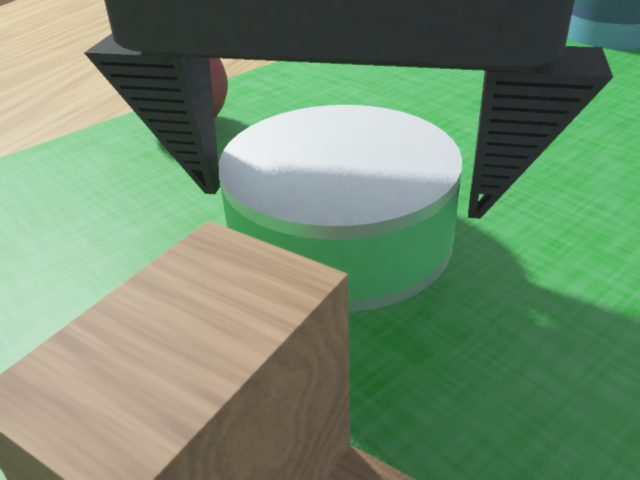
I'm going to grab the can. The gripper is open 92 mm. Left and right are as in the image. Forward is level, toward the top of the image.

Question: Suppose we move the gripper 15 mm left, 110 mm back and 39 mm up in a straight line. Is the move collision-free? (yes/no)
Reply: yes
